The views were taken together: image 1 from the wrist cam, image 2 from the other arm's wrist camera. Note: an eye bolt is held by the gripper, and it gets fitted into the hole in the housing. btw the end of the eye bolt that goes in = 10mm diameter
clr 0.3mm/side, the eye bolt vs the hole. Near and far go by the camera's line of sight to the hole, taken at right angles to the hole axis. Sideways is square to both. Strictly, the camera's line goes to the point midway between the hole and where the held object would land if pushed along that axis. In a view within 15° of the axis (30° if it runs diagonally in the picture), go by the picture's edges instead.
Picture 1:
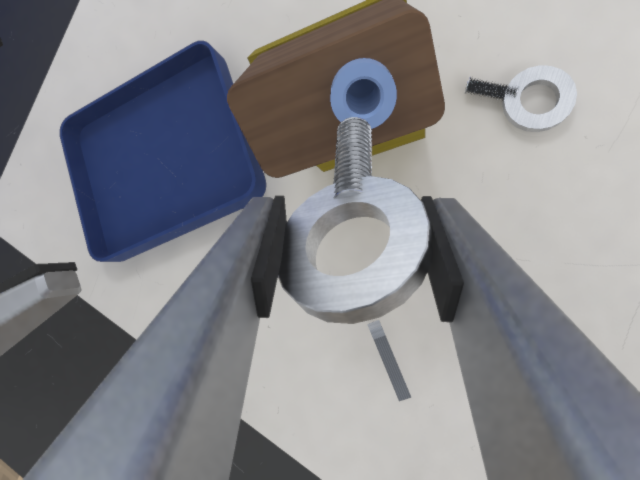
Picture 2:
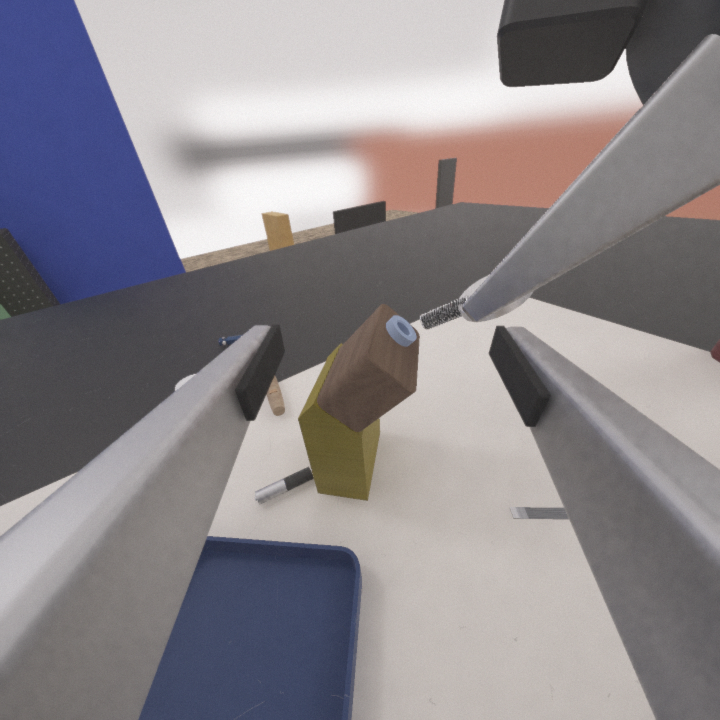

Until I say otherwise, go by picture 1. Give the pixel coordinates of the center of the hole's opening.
(363, 98)

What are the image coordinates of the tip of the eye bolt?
(354, 130)

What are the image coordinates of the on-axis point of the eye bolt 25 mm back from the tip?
(352, 195)

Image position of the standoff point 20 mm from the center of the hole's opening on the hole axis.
(367, 120)

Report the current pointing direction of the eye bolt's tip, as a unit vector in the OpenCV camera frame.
[0.07, -0.82, 0.57]

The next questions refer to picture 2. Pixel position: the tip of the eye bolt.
(423, 322)

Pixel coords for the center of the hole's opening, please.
(404, 327)

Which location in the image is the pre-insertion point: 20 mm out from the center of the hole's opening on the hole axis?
(428, 305)

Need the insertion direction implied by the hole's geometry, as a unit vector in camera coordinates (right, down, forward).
[-0.60, 0.57, 0.56]

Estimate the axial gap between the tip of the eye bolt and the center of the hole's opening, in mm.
12.6

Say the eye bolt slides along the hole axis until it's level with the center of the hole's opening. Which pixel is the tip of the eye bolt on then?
(408, 335)

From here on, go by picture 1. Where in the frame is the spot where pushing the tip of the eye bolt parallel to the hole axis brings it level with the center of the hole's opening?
(353, 115)

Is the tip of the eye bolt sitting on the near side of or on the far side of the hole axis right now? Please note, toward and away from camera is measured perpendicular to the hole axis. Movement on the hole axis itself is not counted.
far side

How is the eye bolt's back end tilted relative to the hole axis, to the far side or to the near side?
far side

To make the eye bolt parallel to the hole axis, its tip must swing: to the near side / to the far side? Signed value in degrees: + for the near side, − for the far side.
-18.1

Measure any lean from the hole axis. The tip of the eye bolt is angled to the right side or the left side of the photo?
It is angled to the right side.

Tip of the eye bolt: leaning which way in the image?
Right

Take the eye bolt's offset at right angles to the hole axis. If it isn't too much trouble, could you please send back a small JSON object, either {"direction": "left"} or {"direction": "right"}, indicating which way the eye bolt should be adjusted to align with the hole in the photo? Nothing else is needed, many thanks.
{"direction": "right"}

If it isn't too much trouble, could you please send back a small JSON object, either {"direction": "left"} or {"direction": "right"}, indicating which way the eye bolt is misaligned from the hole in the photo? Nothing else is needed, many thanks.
{"direction": "left"}
